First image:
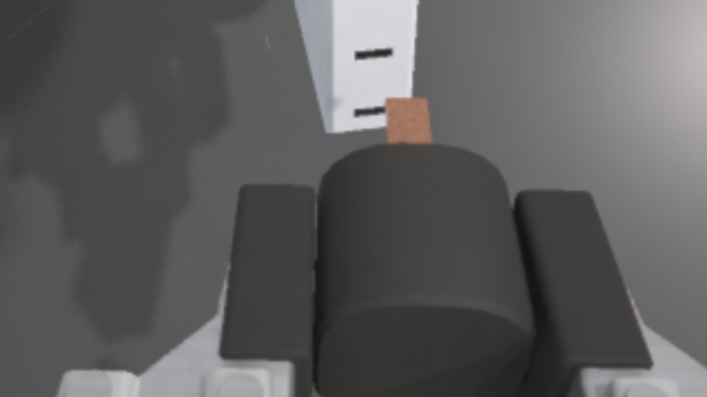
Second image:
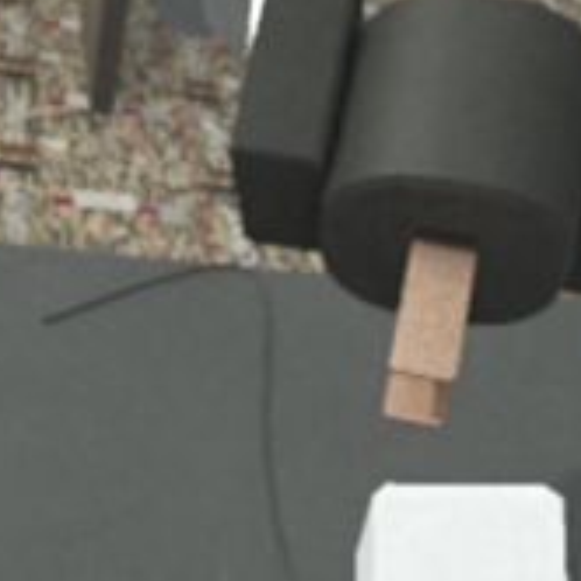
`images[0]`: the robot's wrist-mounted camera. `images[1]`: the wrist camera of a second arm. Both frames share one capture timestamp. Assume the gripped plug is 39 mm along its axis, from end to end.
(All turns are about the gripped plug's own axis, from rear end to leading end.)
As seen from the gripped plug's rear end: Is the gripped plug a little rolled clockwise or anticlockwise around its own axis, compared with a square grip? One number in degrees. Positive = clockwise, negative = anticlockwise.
0
